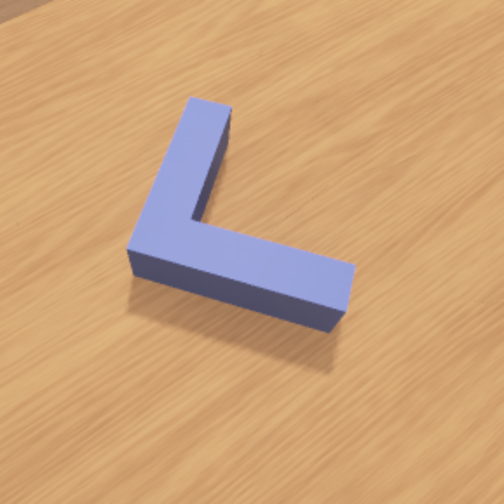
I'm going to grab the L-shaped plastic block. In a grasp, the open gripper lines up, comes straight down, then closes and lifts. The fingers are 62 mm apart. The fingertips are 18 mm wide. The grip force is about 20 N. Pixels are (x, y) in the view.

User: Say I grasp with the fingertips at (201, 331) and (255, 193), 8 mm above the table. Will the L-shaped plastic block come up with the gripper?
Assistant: Yes
